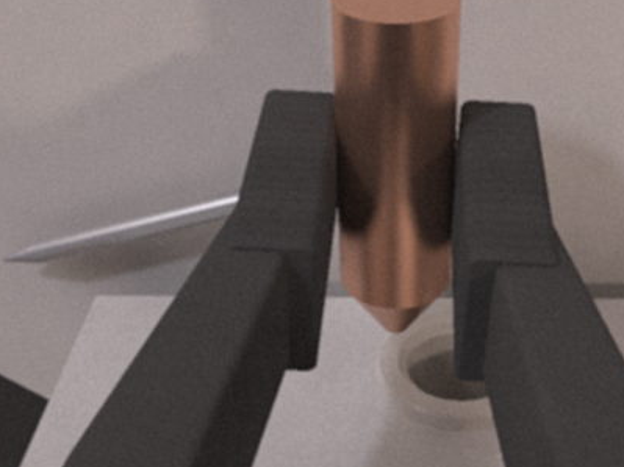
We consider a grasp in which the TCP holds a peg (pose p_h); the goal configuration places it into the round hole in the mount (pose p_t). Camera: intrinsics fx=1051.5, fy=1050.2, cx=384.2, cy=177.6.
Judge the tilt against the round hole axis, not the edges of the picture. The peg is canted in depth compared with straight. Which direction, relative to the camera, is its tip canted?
Away from the camera
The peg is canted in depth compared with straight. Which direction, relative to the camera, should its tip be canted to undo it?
Toward the camera
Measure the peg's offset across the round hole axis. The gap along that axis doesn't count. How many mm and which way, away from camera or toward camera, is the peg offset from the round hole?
4.5 mm toward the camera.
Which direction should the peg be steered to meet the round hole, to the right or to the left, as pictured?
It should be steered to the right.
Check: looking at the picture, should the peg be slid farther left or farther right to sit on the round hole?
Farther right
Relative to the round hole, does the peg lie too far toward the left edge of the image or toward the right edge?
It lies too far toward the left edge.
